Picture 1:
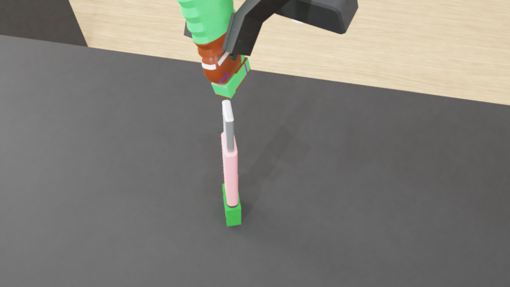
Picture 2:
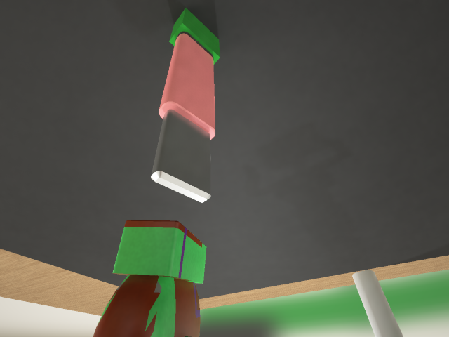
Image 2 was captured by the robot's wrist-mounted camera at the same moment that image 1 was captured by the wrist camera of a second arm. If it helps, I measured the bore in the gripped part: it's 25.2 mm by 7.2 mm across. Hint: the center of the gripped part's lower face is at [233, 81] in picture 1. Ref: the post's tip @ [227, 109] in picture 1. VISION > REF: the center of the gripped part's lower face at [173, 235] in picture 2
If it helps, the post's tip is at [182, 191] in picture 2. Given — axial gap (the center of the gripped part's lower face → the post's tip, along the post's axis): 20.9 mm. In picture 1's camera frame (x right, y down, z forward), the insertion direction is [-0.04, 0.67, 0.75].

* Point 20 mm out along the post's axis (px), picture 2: [177, 243]

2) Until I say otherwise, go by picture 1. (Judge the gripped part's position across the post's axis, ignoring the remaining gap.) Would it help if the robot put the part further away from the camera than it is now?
No
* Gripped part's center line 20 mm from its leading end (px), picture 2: [160, 320]
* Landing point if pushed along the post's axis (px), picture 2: [179, 177]

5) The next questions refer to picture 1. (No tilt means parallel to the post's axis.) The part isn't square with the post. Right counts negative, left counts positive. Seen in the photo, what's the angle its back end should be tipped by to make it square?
-13°

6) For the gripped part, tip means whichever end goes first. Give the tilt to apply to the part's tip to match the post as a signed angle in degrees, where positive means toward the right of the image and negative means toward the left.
-13°
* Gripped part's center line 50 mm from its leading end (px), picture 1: [213, 21]

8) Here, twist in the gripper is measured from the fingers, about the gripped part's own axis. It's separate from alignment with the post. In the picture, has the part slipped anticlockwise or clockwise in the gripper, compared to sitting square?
anticlockwise
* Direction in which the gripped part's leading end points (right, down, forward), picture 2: [0.05, -0.88, 0.47]
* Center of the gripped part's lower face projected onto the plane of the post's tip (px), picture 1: [234, 103]

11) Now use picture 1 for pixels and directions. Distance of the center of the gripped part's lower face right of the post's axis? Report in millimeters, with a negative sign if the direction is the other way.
5.1

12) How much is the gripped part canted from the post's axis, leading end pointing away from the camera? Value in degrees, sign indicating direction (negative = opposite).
7

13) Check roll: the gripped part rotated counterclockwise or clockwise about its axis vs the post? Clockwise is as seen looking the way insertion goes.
Clockwise
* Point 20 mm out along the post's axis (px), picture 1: [226, 88]
